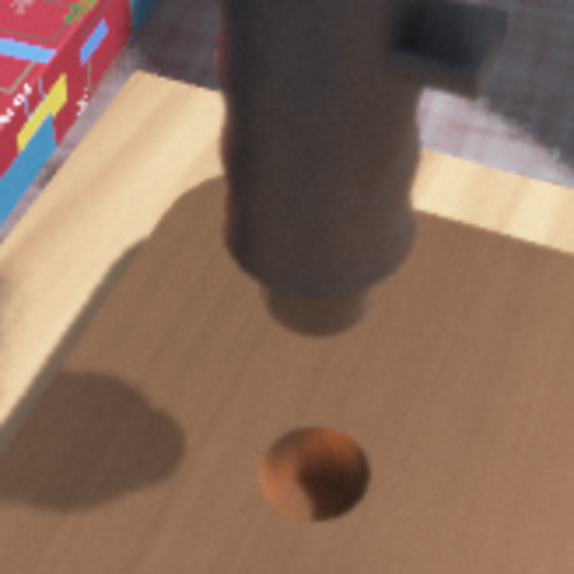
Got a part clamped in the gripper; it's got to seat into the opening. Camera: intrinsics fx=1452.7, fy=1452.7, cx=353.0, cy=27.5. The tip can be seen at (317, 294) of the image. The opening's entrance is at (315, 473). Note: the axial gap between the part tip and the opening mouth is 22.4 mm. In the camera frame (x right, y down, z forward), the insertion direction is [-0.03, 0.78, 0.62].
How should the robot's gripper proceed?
It's lined up and straight, so push it straight in.
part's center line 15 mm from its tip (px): (320, 147)
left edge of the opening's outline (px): (259, 472)
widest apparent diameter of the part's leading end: 108 px
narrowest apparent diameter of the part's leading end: 82 px
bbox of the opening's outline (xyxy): [259, 426, 370, 522]
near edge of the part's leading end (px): (317, 337)
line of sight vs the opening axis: 34°
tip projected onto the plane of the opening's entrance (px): (315, 473)
